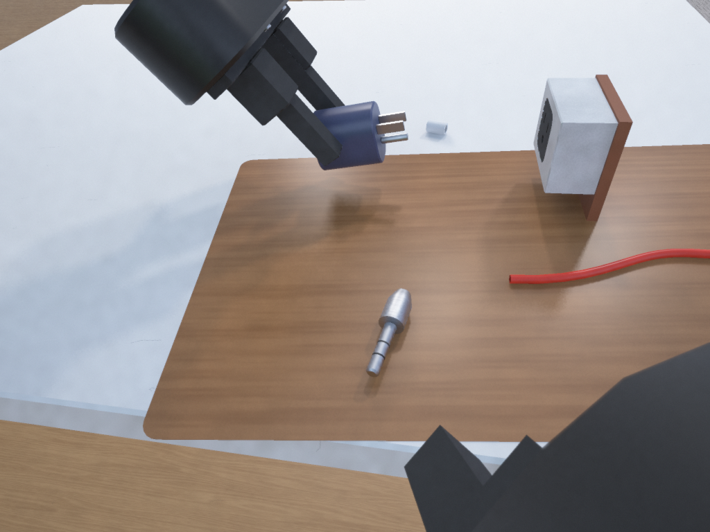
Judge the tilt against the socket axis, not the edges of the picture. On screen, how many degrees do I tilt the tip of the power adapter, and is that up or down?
9°, down
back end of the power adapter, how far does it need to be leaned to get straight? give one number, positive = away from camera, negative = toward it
-5°
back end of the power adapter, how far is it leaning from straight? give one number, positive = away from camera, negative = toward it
+5°
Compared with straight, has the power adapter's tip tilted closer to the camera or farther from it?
Closer to the camera.
